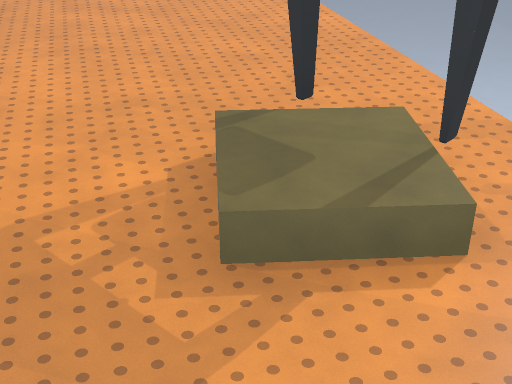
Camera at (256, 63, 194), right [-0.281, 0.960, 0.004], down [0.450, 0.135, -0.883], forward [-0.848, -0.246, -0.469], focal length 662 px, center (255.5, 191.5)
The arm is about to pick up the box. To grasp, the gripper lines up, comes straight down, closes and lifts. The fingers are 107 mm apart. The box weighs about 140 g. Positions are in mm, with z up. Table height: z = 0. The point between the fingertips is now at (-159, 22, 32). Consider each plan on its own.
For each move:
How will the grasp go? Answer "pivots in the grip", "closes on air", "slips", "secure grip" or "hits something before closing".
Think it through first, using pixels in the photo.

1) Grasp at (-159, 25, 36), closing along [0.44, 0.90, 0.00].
Open fingertips: (311, 94) and (449, 135)
Their height above the table: 36 mm
Way in: clear.
Between the pads: nothing. They close 4 mm short of it.
Answer: closes on air

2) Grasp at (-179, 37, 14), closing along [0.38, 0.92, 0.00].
Open fingertips: (328, 115) and (467, 154)
Their height above the table: 14 mm
Way in: clear.
The fingers overlap it by 17 mm from their tips.
They meet a corner or a slope.
That's too steep for friction to hold.
Answer: slips
